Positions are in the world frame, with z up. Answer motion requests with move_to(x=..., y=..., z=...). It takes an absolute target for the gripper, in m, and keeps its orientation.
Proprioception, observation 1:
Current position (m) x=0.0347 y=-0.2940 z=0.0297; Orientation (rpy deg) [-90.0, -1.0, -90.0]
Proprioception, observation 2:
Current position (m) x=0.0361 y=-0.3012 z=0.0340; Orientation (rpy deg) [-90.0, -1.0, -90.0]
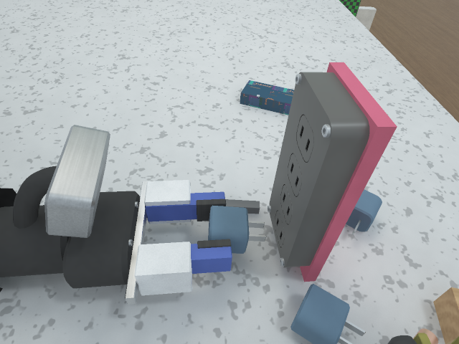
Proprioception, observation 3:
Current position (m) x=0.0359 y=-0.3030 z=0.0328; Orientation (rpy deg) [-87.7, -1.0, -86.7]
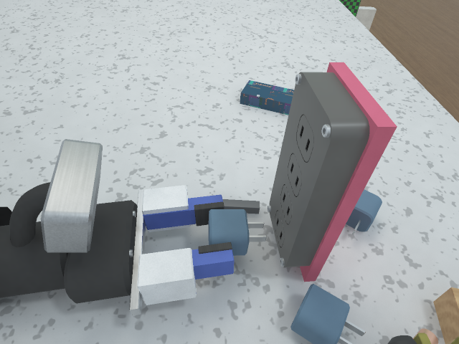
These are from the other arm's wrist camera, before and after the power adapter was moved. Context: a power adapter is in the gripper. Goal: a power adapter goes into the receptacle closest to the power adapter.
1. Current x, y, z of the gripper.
x=0.0359 y=-0.3030 z=0.0328

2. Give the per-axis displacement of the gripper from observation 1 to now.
x=0.0012 y=-0.0090 z=0.0031
